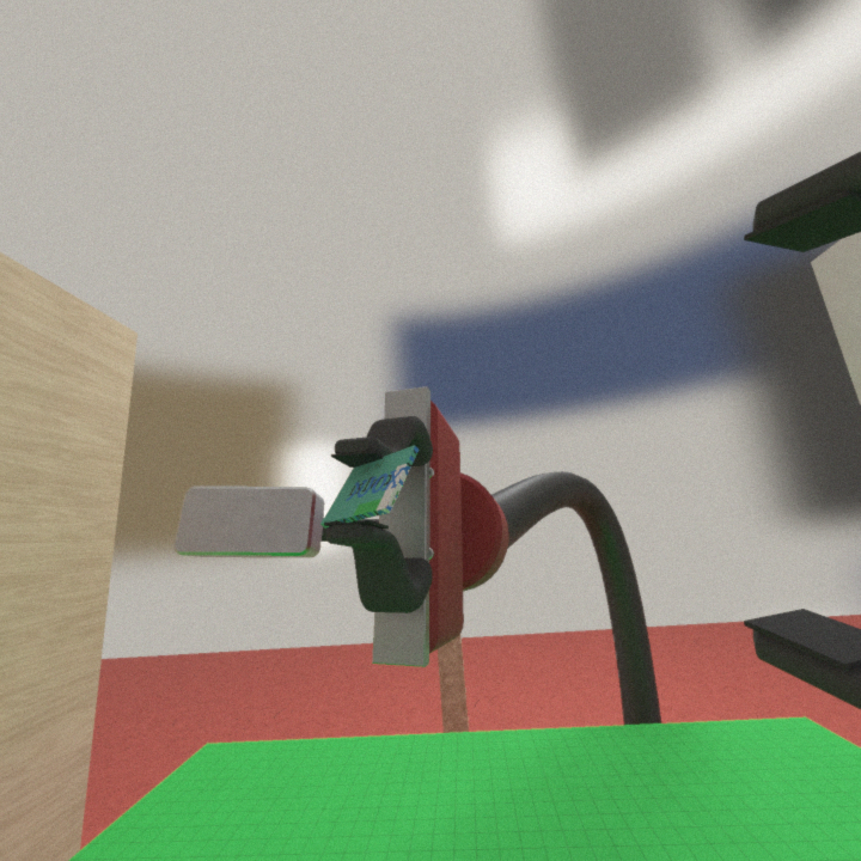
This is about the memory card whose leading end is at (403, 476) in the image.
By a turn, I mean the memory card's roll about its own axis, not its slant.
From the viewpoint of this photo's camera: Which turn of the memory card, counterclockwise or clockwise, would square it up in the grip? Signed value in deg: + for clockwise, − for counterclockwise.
-29
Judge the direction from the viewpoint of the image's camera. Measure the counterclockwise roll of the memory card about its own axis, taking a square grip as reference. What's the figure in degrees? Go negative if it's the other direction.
-29
